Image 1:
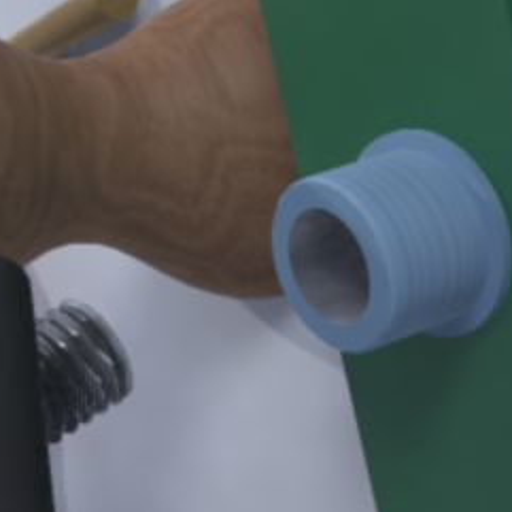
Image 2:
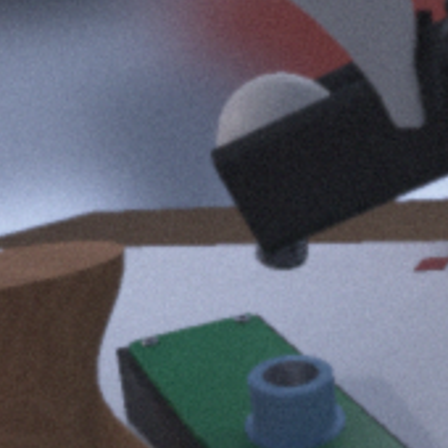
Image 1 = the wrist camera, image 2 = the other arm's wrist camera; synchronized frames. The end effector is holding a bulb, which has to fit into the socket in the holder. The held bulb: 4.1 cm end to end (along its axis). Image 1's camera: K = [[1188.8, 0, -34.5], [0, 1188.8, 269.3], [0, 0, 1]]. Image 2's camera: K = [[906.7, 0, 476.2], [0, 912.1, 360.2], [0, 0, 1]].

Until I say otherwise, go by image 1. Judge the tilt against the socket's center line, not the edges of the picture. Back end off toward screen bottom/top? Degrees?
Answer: Toward screen bottom, 12°
